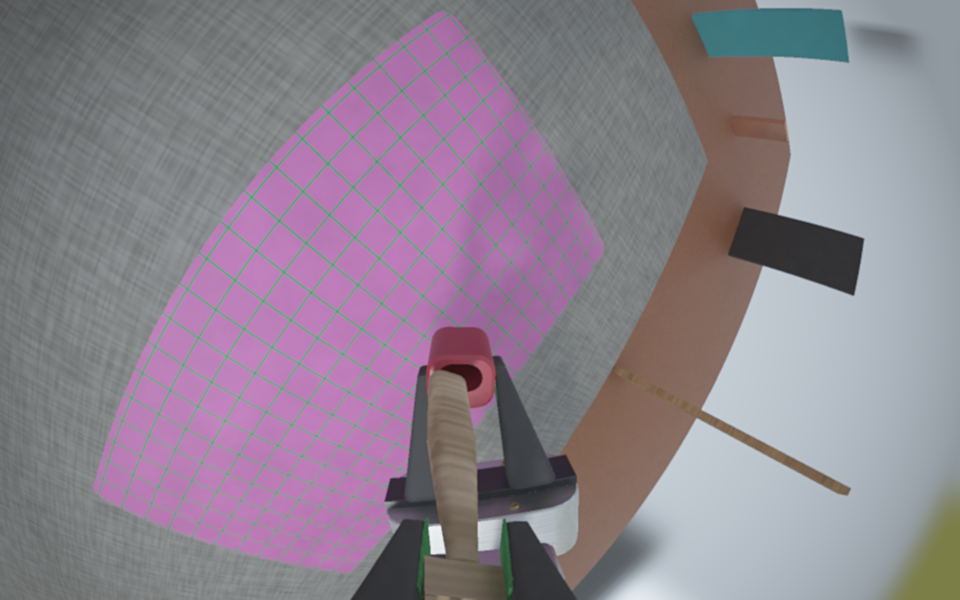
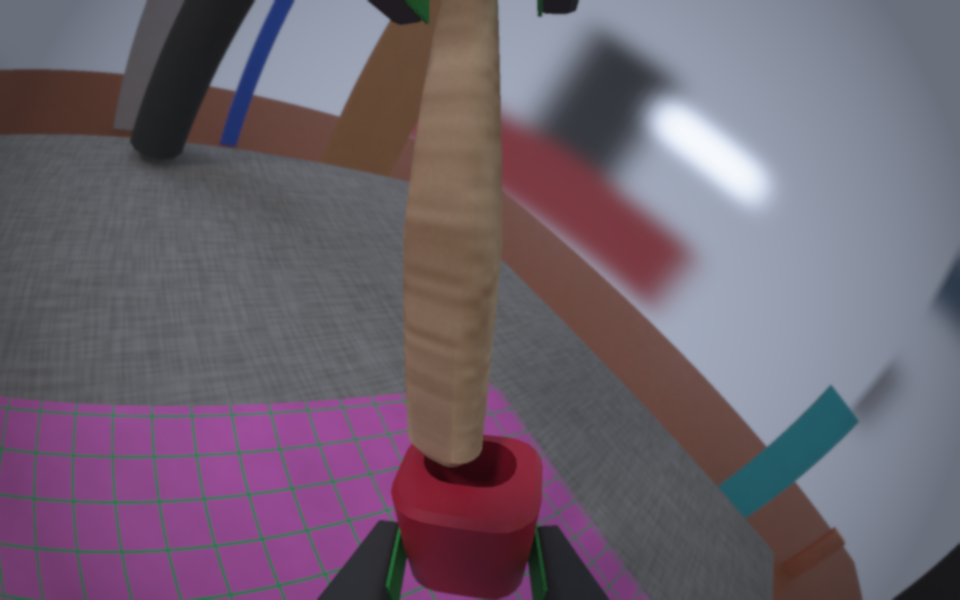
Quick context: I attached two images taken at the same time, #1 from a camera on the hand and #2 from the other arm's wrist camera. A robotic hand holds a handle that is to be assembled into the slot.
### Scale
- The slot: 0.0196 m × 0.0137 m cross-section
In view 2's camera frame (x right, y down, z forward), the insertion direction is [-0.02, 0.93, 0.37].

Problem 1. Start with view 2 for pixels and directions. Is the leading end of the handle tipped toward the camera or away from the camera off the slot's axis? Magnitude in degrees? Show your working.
Leading end at (444, 453)
50 mm back along its center line: (453, 204)
If it were straight, that would be at (435, 203)
The difference has a component of 0.4 px toward the camera
At about 0.8 px/mm, that's 0.4 / 0.8 = 0.5 mm
Its tail end leans asin(0.5 / 50) = 1° that way, so its leading end points away from the camera
So: Away, 1°

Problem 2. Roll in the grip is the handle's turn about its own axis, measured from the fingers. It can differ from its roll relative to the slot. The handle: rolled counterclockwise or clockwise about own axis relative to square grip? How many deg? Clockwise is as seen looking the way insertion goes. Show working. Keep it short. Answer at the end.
Across its leading end, its midline runs from (425, 443) to (463, 462)
Square in the fingers, that would run from (422, 448) to (466, 456)
So it's rolled about 20° clockwise
So: Clockwise, 20°

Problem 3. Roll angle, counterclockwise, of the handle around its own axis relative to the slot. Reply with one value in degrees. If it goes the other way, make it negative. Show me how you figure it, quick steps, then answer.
Across its leading end, its midline runs from (425, 443) to (463, 462)
Matched to the slot, that would run from (422, 448) to (466, 456)
So it's rolled about 20° clockwise
So: -20

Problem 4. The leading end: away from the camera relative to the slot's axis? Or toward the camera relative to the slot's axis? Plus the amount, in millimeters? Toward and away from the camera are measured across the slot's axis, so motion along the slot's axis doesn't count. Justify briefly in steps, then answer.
View 2: leading end at (444, 453), slot at (470, 461)
View 1: leading end at (447, 378), slot at (460, 378)
Let g be the gap along the axis, d the offset away from view 2's camera, and s the offset to the right in view 2
s ≈ -5.4 mm
In view 2 it looks 1.7 mm out along the axis: 0.68 g + 0.73 d + 0.04 s = 1.7
In view 1 it looks 0.1 mm out along the axis: 0.47 g - 0.87 d - 0.17 s = 0.1
Solving: g = 1.1 mm, d = 1.6 mm
So: Away, 1.6 mm

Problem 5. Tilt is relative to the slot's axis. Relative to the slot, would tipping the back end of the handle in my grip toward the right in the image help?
No

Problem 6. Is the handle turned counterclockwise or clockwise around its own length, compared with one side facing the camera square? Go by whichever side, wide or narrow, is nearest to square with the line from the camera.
Clockwise

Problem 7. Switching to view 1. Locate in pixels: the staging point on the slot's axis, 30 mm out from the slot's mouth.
(460, 417)

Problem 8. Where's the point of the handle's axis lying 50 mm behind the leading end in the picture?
(452, 454)

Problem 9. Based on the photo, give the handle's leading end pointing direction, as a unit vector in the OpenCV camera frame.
[-0.11, -0.27, 0.96]

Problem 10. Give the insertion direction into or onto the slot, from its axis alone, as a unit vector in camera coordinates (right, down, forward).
[-0.06, -0.27, 0.96]

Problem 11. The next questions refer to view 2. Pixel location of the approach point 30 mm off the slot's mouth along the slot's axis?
(470, 334)

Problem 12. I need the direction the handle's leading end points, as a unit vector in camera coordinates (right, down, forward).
[-0.07, 0.92, 0.38]

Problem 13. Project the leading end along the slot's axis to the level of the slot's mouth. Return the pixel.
(444, 456)

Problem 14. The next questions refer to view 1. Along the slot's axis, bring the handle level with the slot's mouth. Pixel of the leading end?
(447, 377)
